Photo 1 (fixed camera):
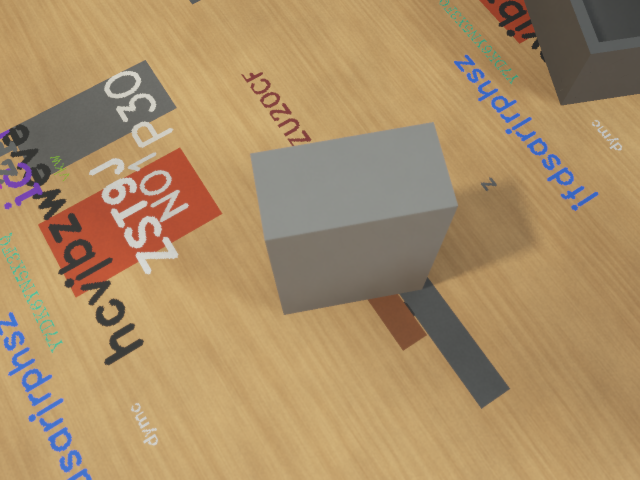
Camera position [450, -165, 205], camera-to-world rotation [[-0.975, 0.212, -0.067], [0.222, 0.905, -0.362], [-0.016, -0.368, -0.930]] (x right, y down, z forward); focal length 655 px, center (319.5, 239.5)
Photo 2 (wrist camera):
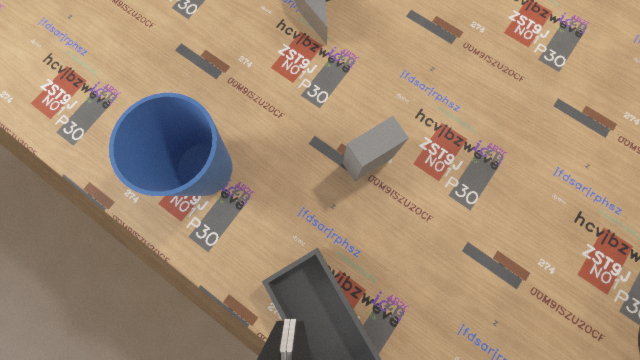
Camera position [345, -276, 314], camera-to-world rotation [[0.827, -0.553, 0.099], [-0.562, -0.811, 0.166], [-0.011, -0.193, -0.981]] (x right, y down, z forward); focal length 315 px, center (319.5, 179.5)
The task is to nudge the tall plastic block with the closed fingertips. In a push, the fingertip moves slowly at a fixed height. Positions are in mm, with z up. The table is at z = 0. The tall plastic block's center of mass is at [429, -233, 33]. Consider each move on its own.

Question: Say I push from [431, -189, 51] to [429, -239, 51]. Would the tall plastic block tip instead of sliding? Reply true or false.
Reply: true

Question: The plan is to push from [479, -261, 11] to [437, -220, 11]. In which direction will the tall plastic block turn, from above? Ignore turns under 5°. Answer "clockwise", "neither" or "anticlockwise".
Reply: anticlockwise

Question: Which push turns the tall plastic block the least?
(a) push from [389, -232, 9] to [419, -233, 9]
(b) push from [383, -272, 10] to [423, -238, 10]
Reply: (a)

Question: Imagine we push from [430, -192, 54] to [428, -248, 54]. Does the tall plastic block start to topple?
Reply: Yes

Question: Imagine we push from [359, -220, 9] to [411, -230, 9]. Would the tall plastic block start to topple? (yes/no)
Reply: no
